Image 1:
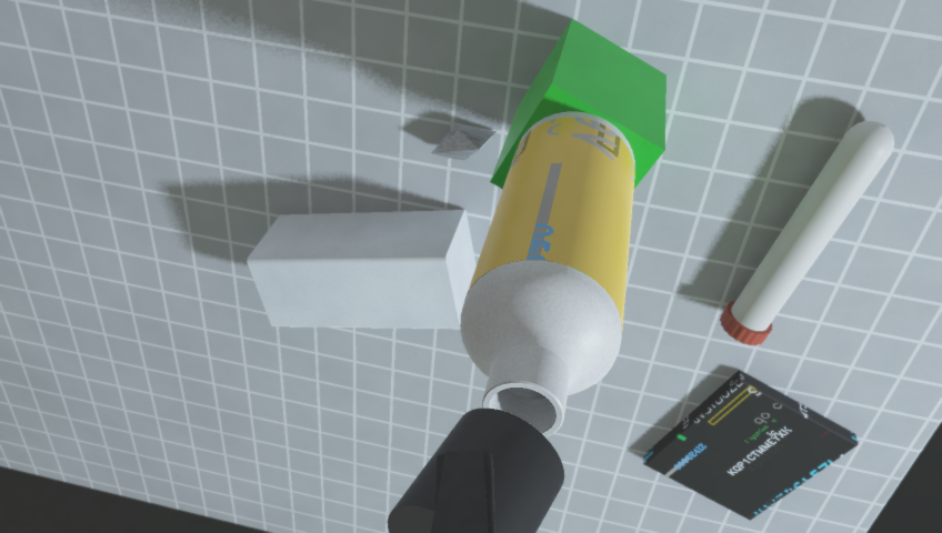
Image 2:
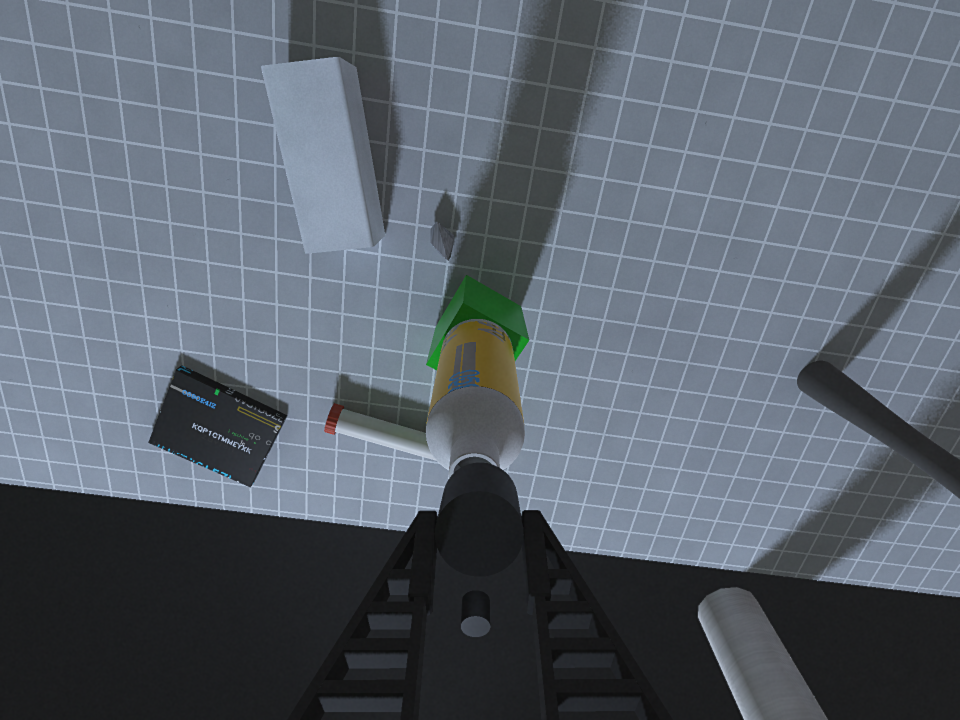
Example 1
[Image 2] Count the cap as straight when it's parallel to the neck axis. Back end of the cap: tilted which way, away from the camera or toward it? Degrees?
Toward the camera, 17.7°

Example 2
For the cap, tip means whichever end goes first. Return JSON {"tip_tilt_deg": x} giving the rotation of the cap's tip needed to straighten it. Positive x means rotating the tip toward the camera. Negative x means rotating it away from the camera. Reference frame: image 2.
{"tip_tilt_deg": 17.7}

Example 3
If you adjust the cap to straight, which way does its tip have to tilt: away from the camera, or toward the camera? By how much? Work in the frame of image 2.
Toward the camera, 17.7 degrees

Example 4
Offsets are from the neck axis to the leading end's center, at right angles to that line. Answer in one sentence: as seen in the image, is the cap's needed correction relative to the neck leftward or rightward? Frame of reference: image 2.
Its needed correction is leftward.

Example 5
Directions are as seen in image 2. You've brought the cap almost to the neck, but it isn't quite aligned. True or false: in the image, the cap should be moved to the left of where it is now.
True
